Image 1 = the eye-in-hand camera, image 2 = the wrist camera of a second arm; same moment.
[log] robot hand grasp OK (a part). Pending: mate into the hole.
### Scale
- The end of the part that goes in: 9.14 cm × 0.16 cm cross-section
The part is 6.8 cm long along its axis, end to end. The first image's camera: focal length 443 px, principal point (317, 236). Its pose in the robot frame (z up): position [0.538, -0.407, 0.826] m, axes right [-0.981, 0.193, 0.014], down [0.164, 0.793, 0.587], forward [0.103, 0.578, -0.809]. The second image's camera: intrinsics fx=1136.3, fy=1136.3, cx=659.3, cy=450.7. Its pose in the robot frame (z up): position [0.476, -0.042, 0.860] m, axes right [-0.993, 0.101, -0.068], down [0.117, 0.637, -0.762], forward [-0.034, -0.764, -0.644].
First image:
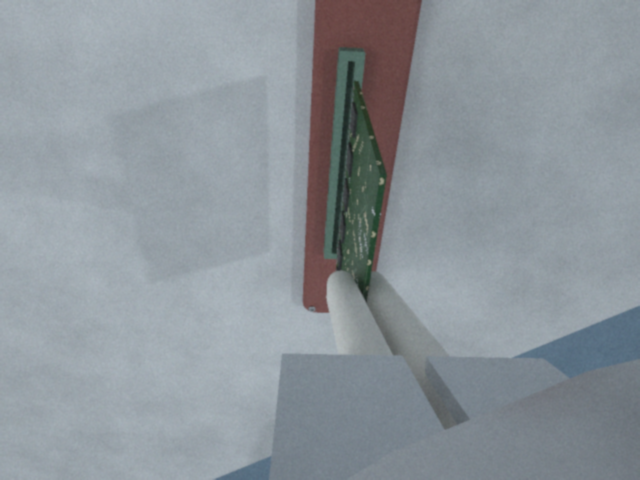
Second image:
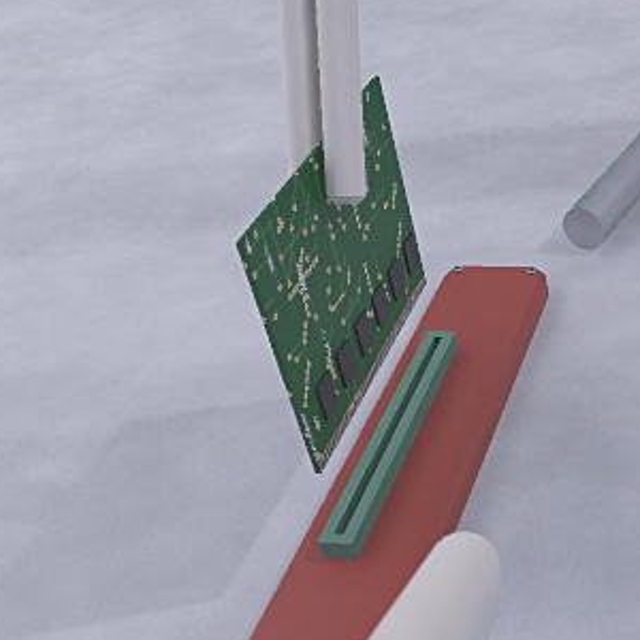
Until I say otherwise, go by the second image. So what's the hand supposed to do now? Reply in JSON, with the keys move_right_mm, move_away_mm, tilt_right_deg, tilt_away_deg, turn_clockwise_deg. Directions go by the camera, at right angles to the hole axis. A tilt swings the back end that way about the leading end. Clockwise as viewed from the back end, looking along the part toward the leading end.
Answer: {"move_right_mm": 0.1, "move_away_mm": 0.3, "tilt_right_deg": 0, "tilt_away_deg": 0, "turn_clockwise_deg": 0}
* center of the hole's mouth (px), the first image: (341, 170)
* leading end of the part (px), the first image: (344, 196)
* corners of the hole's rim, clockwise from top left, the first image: (347, 64), (355, 64), (336, 251), (331, 251)
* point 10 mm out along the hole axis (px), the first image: (342, 182)
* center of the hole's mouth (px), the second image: (393, 425)
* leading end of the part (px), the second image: (377, 369)
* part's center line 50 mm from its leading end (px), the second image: (333, 212)
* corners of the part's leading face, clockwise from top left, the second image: (419, 287), (424, 287), (324, 468), (318, 468)
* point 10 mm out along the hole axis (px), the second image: (385, 399)
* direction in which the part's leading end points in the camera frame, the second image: [0.06, 0.76, 0.64]
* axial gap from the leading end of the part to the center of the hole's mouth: 21.1 mm
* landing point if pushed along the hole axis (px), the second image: (393, 426)
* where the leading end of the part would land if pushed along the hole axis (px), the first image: (341, 171)
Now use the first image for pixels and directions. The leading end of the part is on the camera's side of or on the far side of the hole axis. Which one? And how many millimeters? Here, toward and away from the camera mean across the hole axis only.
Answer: far side, 0.3 mm
